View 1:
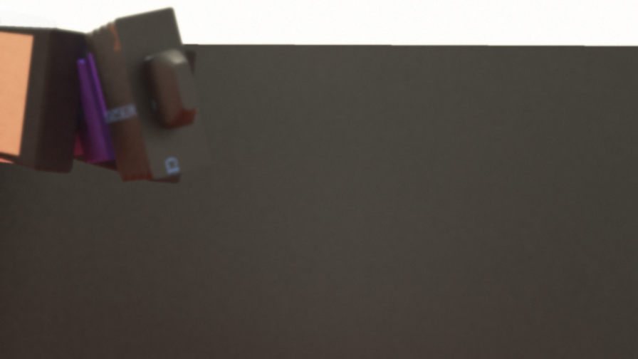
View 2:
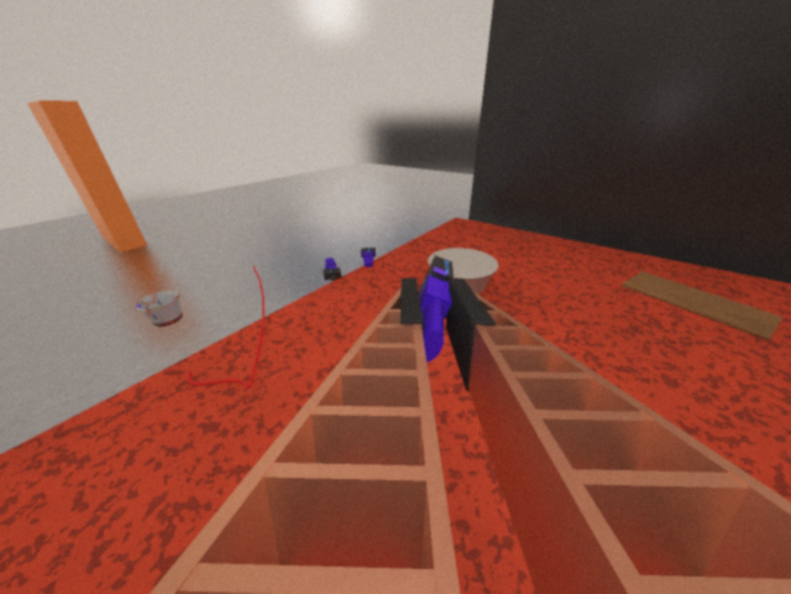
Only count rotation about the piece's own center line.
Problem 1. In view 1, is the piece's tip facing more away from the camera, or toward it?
Toward
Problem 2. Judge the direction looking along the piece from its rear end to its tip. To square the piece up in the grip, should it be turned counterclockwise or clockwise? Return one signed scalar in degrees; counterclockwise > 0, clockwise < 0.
19
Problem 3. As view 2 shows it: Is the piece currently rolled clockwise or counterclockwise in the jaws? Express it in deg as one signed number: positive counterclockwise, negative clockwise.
-19
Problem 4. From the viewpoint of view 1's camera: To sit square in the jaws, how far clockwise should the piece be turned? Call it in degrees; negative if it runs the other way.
19
